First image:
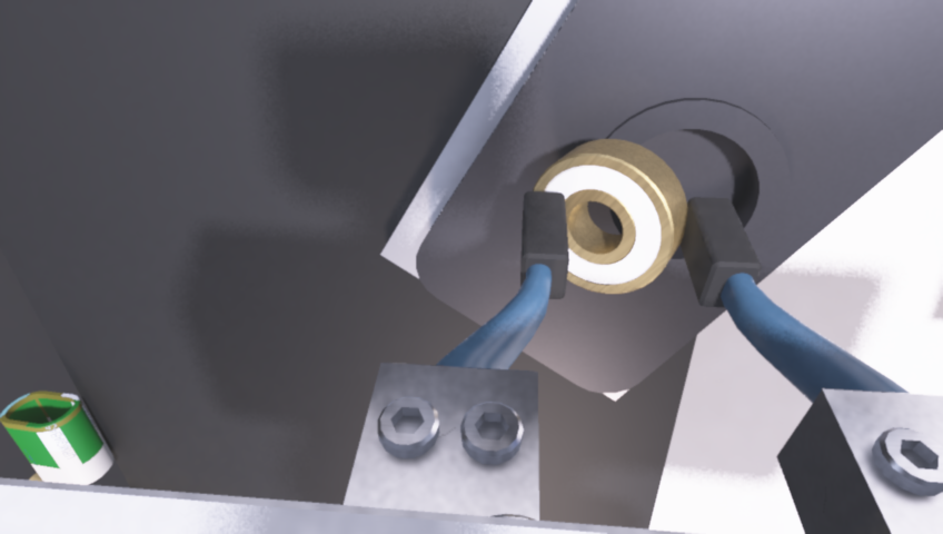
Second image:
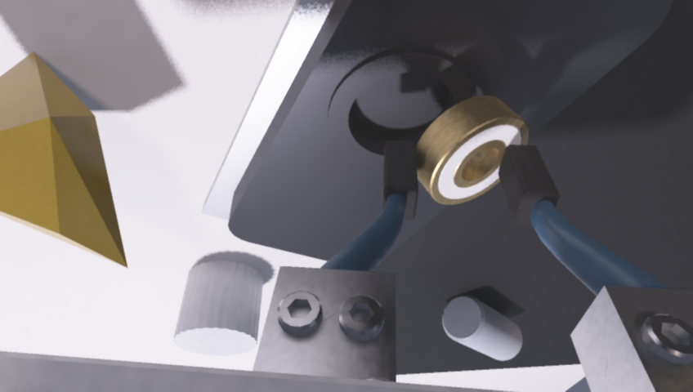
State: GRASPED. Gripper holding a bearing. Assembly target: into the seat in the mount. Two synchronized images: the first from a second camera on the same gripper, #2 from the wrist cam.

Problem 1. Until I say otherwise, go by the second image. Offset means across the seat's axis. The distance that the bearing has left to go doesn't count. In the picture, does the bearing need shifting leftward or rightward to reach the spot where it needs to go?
It needs shifting leftward.
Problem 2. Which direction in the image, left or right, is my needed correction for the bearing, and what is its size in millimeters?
Left, 11.6 mm
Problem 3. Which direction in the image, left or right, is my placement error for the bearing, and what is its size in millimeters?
Right, 11.6 mm
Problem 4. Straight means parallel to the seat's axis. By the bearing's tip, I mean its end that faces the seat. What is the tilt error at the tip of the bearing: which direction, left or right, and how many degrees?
Left, 20.8°
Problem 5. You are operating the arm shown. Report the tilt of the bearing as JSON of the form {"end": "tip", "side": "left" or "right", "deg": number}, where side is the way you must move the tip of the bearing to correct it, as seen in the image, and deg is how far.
{"end": "tip", "side": "right", "deg": 20.8}
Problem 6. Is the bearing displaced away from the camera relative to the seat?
Yes
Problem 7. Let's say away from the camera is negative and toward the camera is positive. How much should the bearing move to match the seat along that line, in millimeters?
+4.4 mm
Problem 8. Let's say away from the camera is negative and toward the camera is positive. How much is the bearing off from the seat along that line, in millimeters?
-4.4 mm
